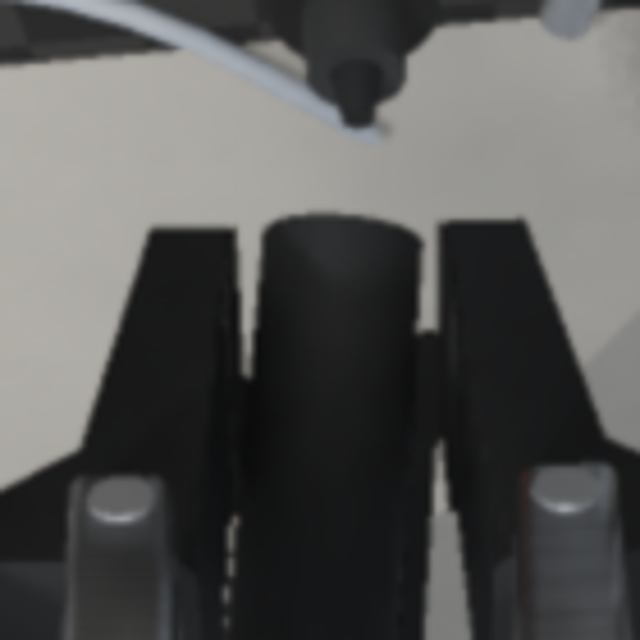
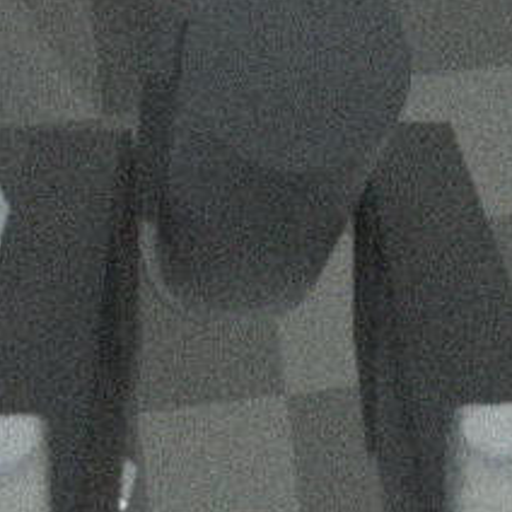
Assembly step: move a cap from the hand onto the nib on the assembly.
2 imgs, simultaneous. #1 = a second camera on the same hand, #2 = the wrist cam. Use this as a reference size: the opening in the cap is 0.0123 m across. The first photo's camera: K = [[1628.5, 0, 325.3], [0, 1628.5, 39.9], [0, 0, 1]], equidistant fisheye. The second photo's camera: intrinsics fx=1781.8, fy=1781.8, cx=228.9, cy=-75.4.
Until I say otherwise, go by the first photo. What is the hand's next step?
Swing the cap's back end 6 degrees right and 19 degrees closer to the camera, pivoting on its leading end. Shift the cap 1.8 mm right and 1.4 mm closer to the camera. Then guide it straight on.
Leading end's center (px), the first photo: (343, 235)
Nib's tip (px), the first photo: (358, 119)
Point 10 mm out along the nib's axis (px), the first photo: (360, 197)
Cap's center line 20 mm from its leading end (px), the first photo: (327, 436)
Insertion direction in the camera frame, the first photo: [-0.01, -0.74, 0.67]
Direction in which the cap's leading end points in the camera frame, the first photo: [0.08, -0.92, 0.38]
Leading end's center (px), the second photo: (239, 242)
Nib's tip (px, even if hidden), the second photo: (221, 249)
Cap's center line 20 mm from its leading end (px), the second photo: (261, 173)
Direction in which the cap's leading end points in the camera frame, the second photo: [-0.08, 0.44, 0.89]
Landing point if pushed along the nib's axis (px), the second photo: (239, 233)
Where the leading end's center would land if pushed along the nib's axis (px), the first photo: (340, 128)
